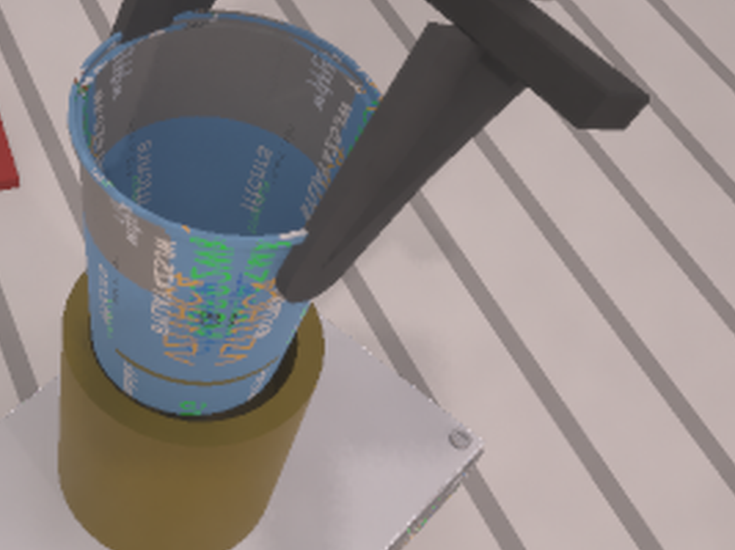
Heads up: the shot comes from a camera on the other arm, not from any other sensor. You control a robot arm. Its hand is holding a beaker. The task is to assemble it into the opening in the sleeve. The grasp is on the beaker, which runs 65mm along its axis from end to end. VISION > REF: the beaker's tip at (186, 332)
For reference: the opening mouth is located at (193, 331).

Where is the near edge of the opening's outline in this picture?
(175, 419)

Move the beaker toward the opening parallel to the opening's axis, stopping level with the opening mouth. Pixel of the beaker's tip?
(186, 335)

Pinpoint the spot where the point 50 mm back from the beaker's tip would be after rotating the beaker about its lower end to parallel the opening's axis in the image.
(218, 177)

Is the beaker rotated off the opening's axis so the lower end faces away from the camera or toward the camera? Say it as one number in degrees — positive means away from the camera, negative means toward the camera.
0

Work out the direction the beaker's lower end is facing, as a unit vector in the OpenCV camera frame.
[-0.07, 0.56, 0.82]

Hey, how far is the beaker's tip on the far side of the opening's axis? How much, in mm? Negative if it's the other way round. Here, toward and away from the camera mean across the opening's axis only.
-1.7

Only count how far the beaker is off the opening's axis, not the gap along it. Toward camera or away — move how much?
1.7 mm away from the camera.

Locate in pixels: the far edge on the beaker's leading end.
(201, 261)

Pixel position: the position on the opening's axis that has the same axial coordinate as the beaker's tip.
(194, 328)

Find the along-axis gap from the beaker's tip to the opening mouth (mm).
1.2 mm

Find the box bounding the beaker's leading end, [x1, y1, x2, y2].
[92, 259, 281, 414]

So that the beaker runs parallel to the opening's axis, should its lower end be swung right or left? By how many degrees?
0°
